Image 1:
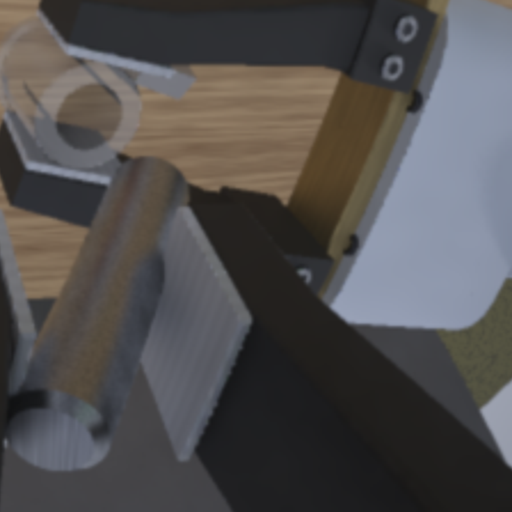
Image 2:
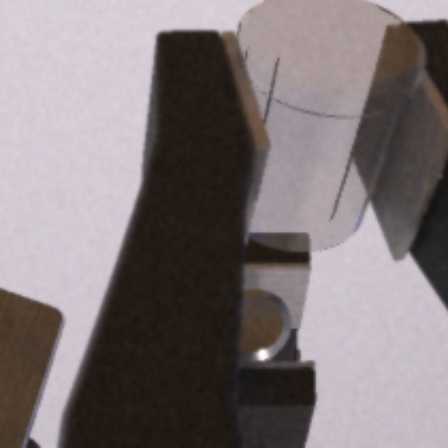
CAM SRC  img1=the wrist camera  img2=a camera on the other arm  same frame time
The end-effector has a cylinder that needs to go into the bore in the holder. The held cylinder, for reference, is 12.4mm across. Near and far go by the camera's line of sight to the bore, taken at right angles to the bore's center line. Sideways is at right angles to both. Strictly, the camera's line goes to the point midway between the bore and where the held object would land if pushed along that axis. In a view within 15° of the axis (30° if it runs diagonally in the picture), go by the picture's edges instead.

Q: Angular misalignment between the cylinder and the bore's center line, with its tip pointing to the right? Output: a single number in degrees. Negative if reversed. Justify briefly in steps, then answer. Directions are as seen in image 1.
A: Tip at (150, 187)
50 mm back along its center line: (60, 418)
If it were straight, that would be at (319, 391)
The difference has a component of 217.1 px to the left
At about 9.5 px/mm, that's 217.1 / 9.5 = 22.9 mm
Its tail end leans asin(22.9 / 50) = 27° that way, so its tip points to the right
=> 27
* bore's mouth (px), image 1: (89, 117)
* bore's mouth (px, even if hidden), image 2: (291, 201)
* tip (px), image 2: (253, 324)
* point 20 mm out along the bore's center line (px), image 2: (264, 292)
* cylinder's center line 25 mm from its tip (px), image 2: (247, 338)
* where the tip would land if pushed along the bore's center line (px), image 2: (291, 201)
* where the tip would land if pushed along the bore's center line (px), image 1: (90, 116)
